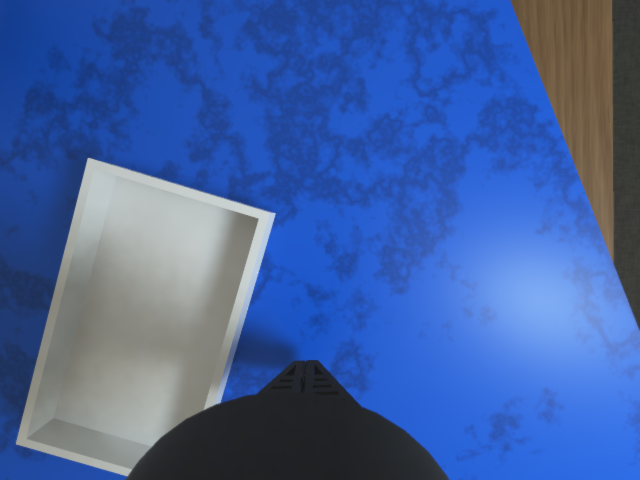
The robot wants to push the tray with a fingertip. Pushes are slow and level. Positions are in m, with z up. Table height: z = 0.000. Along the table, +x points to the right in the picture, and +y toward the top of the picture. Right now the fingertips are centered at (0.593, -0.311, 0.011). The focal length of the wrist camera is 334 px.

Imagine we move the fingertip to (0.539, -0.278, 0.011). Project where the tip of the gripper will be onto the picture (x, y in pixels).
(195, 305)

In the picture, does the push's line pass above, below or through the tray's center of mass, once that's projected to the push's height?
Above it

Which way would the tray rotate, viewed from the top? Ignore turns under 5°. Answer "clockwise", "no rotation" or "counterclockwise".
counterclockwise
